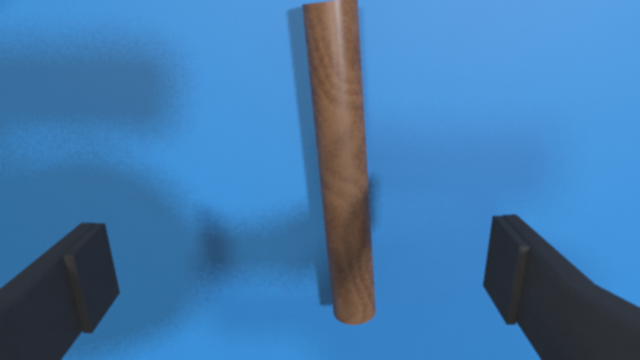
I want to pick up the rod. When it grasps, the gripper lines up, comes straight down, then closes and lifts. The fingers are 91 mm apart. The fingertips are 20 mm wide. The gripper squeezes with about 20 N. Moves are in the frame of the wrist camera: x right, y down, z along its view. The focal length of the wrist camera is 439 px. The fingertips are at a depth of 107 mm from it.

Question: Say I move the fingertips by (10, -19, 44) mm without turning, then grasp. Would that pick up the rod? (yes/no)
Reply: yes

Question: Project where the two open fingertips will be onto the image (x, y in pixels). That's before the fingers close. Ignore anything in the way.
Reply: (203, 179) and (467, 174)

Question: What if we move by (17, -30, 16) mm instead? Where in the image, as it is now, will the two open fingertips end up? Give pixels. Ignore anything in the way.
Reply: (202, 142) and (526, 136)

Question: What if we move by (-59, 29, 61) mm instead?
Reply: (32, 306) and (271, 301)

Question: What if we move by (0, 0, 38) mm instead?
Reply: (166, 238) and (442, 232)

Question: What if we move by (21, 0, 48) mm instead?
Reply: (237, 234) and (494, 229)

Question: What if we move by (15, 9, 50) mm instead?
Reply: (220, 258) and (474, 253)

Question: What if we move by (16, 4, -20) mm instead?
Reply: (147, 296) and (602, 287)

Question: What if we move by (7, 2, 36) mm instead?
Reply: (188, 243) and (467, 238)
